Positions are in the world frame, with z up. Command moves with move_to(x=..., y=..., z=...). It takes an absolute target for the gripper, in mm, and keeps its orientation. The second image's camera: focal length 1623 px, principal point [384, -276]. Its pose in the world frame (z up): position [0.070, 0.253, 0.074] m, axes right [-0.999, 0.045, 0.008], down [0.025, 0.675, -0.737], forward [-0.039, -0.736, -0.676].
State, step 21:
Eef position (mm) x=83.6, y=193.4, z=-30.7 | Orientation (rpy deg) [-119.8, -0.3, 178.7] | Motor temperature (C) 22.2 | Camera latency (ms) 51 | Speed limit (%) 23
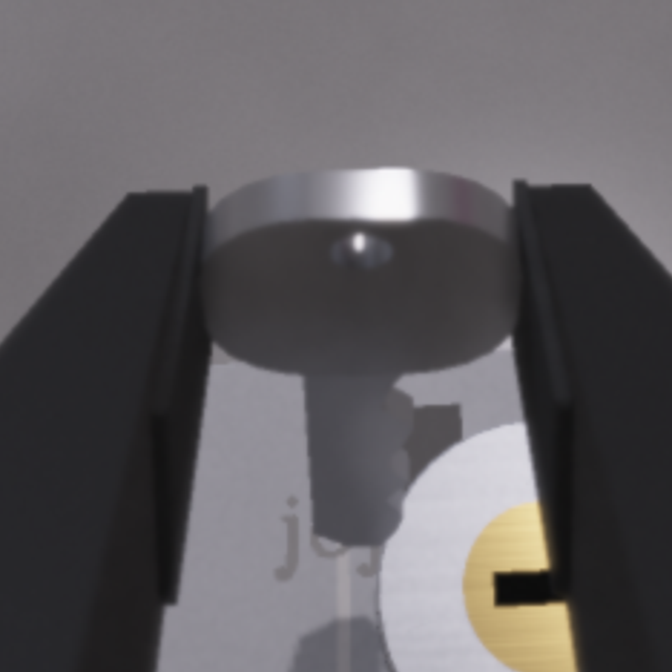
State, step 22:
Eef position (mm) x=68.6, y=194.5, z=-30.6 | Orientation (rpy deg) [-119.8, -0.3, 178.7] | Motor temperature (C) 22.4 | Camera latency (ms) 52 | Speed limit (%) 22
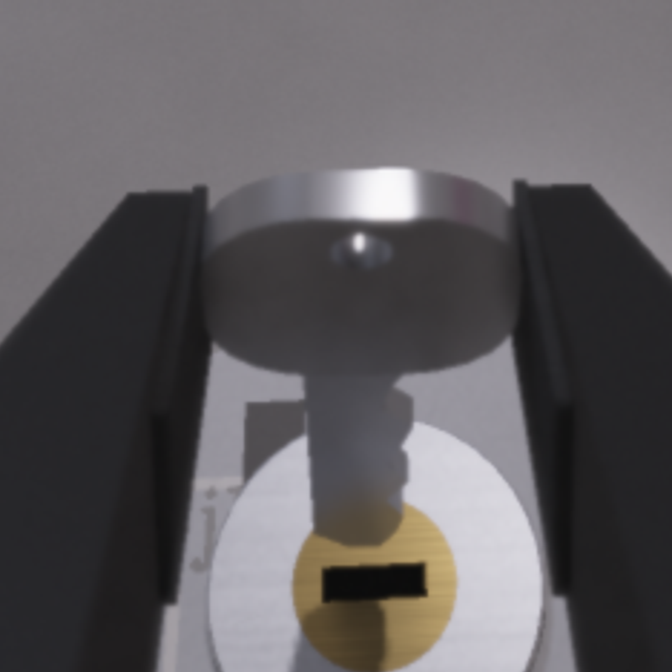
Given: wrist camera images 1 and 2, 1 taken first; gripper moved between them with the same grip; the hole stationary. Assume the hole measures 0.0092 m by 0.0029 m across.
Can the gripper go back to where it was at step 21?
move_to(x=83.6, y=193.4, z=-30.7)
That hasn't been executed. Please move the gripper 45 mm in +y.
move_to(x=68.6, y=239.5, z=-30.6)
